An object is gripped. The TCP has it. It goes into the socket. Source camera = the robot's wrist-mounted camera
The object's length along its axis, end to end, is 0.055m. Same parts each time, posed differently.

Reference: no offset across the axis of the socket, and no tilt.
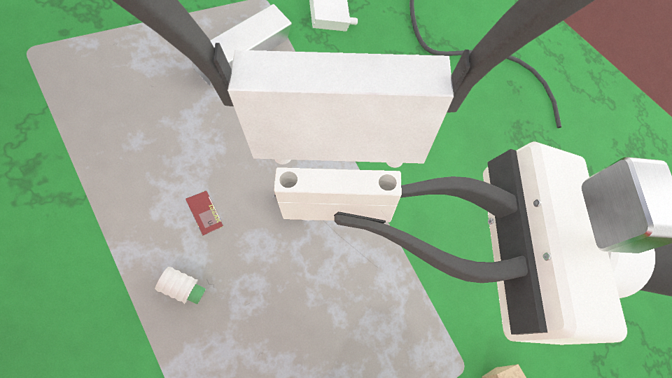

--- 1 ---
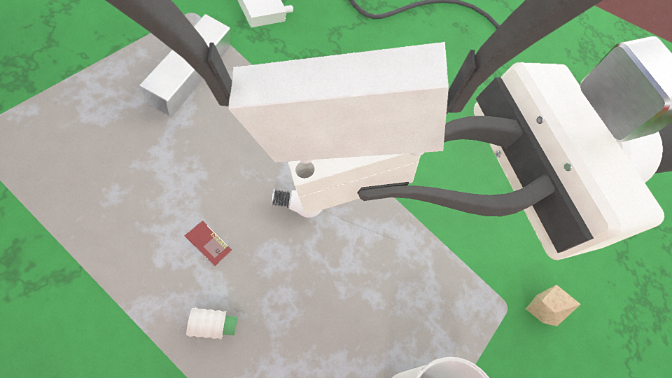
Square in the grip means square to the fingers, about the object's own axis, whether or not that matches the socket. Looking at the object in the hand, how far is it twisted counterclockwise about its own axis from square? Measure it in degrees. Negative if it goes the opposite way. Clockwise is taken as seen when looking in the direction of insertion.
0

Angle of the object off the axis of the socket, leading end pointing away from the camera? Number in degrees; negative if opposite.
3

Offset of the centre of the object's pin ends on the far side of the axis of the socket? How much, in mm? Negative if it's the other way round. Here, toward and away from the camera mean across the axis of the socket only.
-3.6

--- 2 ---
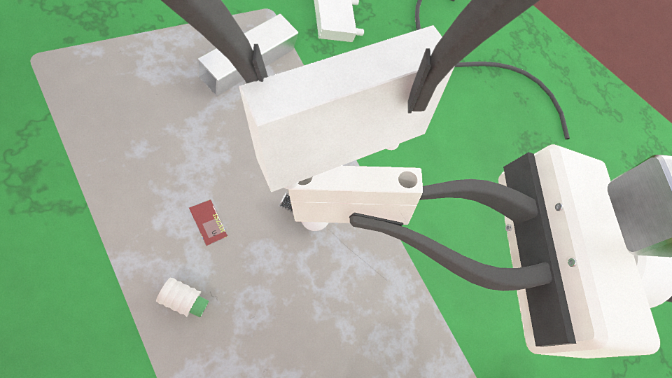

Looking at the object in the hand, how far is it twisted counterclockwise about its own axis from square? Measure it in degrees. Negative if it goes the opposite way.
27

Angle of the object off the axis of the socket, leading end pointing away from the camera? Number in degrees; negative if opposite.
0

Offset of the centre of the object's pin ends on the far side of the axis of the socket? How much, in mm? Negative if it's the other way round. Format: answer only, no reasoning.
0.6

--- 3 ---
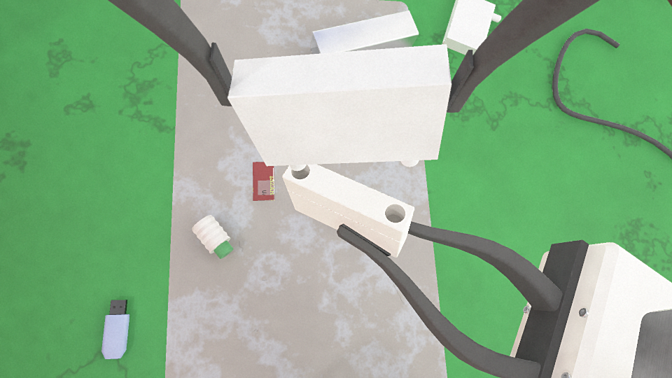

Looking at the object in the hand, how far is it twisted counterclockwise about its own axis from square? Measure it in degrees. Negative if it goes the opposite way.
0

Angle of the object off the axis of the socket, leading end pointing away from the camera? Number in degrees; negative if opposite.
-1

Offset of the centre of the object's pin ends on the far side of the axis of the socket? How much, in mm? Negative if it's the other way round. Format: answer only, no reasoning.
7.5

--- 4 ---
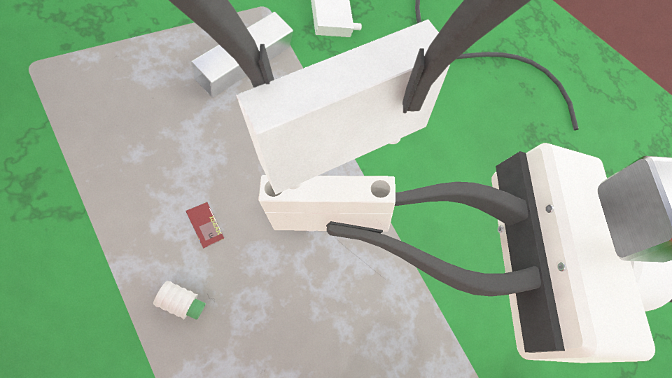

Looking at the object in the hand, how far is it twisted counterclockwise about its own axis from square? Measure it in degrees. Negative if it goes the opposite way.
29

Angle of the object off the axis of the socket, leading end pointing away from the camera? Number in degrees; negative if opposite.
2

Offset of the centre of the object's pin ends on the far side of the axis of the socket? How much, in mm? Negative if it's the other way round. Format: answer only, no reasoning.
7.7

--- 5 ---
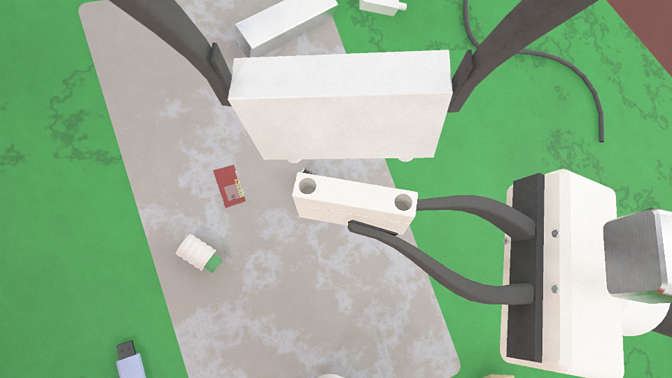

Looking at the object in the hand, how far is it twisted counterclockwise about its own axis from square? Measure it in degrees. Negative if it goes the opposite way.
0

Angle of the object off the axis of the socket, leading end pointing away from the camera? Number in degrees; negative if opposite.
-2

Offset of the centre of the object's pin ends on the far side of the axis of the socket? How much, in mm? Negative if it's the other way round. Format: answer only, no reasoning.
7.6
